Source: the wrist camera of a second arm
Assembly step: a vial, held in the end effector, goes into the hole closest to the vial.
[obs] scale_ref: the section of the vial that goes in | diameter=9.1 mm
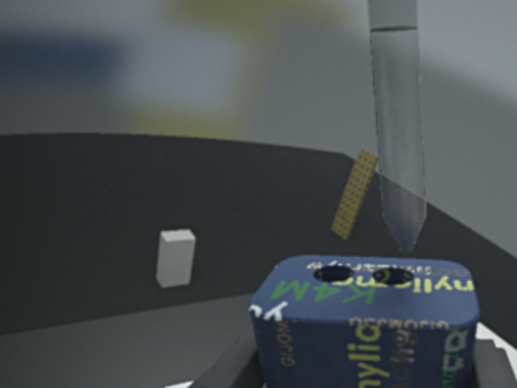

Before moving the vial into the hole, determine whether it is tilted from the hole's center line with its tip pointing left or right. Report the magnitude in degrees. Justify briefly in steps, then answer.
Tip at (406, 250)
50 mm back along its center line: (392, 12)
If it were straight, that would be at (413, 15)
The difference has a component of 20.2 px left
At about 5.28 px/mm, that's 20.2 / 5.28 = 3.8 mm
Its rear end leans asin(3.8 / 50) = 4° that way, so its tip points right
=> 4° right
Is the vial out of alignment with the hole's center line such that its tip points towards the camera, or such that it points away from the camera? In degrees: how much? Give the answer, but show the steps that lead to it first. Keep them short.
Tip at (406, 250)
50 mm back along its center line: (392, 12)
If it were straight, that would be at (413, 15)
The difference has a component of 3.1 px towards the camera
At about 1.01 px/mm, that's 3.1 / 1.01 = 3.1 mm
Its rear end leans asin(3.1 / 50) = 4° that way, so its tip points away from the camera
=> 4° away
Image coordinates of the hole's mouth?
(392, 275)
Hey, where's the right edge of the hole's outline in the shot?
(413, 276)
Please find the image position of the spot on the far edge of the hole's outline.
(393, 267)
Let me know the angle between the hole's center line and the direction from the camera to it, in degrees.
64
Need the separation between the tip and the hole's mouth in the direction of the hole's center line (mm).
7.2
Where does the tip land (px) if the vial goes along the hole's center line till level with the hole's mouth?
(405, 279)
